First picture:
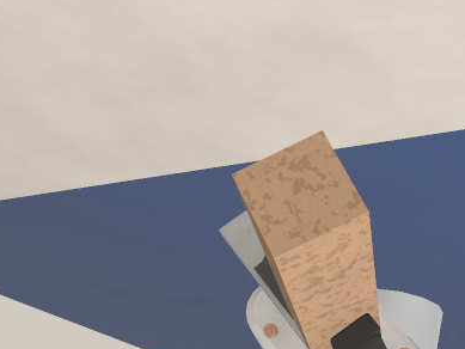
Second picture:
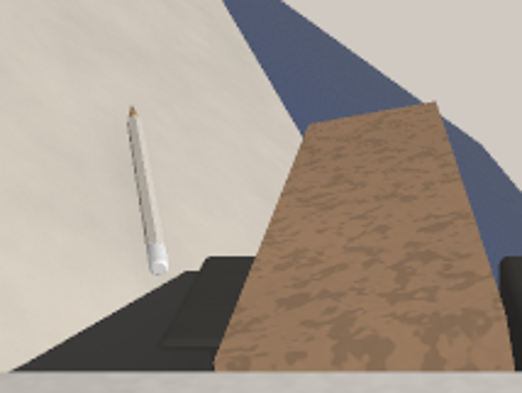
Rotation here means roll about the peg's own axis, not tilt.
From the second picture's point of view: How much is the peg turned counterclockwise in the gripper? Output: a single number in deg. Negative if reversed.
10
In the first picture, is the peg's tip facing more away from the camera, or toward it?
Toward
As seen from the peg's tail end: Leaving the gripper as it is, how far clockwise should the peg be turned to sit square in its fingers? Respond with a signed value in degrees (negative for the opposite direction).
10
